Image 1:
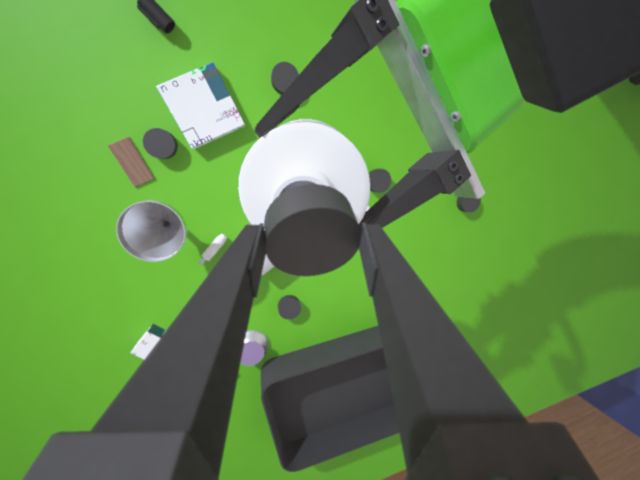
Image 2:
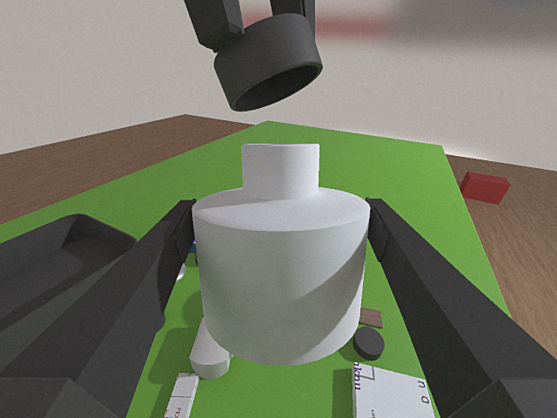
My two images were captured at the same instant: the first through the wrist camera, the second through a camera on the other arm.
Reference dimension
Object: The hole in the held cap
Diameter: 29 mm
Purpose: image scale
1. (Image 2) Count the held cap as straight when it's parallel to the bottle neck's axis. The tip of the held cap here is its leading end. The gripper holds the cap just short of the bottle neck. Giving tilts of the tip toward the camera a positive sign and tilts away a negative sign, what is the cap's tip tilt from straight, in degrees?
+5°

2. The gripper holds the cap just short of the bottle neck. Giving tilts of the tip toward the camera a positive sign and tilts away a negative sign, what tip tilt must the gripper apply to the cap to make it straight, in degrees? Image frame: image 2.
-5°

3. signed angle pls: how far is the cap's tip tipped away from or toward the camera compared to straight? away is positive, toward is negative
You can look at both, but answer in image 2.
-5°

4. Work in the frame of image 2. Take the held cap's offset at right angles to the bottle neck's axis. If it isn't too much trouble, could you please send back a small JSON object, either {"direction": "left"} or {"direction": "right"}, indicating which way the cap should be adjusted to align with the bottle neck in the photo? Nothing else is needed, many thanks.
{"direction": "right"}

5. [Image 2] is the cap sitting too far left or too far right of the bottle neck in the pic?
too far left

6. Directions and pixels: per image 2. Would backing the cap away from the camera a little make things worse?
No

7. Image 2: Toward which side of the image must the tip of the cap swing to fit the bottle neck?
Left
